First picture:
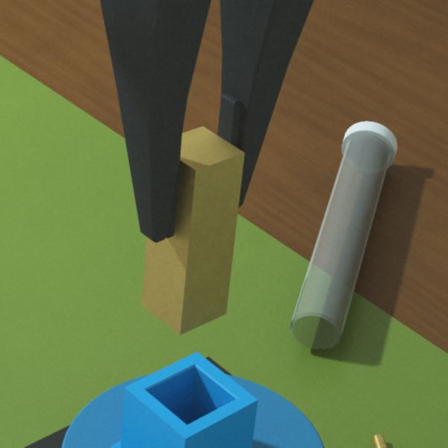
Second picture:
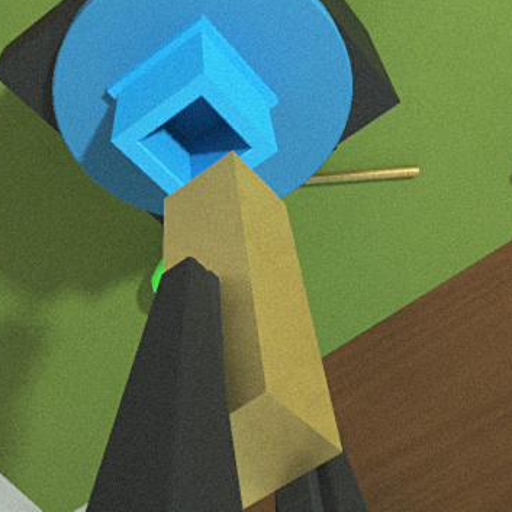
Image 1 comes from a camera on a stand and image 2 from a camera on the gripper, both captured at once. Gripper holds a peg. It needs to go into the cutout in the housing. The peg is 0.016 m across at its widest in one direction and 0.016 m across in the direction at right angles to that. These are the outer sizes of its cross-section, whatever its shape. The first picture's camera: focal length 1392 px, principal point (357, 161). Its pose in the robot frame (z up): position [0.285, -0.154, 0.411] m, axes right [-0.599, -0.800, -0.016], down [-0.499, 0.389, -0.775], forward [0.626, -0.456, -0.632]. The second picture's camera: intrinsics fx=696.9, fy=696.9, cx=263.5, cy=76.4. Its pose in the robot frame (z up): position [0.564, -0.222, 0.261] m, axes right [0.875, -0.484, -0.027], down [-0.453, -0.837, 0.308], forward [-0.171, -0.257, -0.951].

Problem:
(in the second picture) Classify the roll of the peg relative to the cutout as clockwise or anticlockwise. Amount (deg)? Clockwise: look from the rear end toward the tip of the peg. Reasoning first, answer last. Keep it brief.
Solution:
Across its tip, its midline runs from (192, 224) to (259, 177)
Matched to the cutout, that would run from (192, 224) to (259, 177)
So it's rolled about 0°
=> 0 deg

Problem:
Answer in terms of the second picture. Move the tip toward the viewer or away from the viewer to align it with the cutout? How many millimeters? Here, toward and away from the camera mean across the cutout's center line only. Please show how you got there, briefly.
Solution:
The second picture: tip at (225, 201), cutout at (195, 146)
The first picture: tip at (183, 309), cutout at (191, 393)
Let g be the gap along the axis, d the offset away from the second picture's camera, and s the offset to the right in the second picture
s ≈ 5.3 mm
In the second picture it looks 10.4 mm out along the axis: 0.55 g + 0.84 d - 0.03 s = 10.4
In the first picture it looks 21.8 mm out along the axis: 0.76 g + 0.08 d + 0.64 s = 21.8
Solving: g = 24.6 mm, d = -3.5 mm
=> Away, 3.5 mm

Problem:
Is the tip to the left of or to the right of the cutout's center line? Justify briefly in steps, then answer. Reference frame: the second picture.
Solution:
Tip at (225, 201), cutout at (195, 146)
Gap along the axis ≈ 24.6 mm
Pushed straight in, it lands at (219, 130)
Its miss has a component of 24.3 px to the right
Scale that way ≈ 4.61 px/mm
Offset = 24.3 / 4.61 = 5.3 mm
=> Right
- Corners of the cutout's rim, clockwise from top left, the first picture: (146, 389), (195, 365), (236, 397), (187, 423)
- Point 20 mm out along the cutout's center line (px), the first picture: (197, 335)
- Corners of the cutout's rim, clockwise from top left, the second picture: (138, 142), (201, 97), (251, 149), (190, 191)
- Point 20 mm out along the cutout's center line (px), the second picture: (197, 203)
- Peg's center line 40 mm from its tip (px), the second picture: (246, 385)
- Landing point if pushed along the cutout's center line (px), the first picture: (177, 381)

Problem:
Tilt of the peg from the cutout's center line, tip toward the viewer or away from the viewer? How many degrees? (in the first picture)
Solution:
Toward, 1 deg
